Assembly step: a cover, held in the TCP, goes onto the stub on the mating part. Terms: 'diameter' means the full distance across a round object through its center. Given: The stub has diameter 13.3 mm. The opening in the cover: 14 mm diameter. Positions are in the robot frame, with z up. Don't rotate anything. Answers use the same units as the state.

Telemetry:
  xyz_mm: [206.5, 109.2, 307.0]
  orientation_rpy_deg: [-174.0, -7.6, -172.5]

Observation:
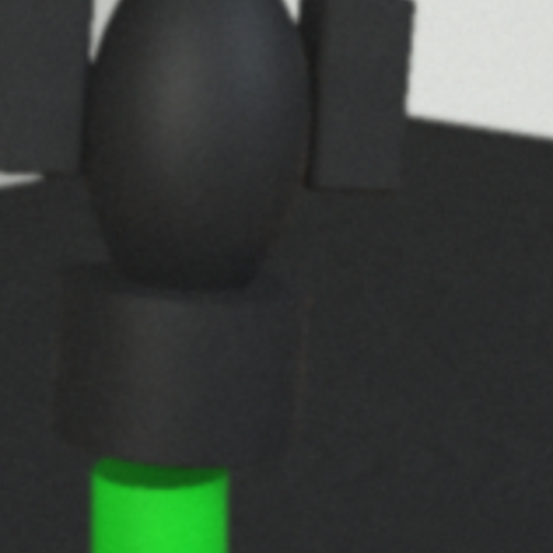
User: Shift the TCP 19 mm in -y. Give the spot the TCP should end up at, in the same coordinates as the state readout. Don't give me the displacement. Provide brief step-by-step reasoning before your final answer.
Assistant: Now at [206.5, 109.2, 307.0]
Move by [0.0, -19.0, 0.0]
x: 206.5 + 0.0 = 206.5
y: 109.2 - 19.0 = 90.2
z: 307.0 + 0.0 = 307.0
So: [206.5, 90.2, 307.0]
